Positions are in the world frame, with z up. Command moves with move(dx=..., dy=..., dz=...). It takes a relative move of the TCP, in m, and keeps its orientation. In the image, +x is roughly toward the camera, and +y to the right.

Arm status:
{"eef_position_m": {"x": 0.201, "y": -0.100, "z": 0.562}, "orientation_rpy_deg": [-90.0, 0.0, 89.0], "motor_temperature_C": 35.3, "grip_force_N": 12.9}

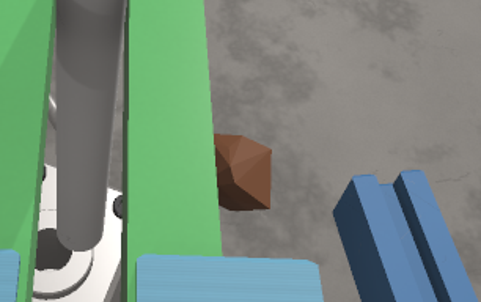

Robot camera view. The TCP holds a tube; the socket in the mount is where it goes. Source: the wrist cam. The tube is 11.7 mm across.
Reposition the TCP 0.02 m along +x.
move(dx=0.020, dy=0.000, dz=0.000)

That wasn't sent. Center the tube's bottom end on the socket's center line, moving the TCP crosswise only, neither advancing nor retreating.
move(dx=0.001, dy=-0.008, dz=0.000)
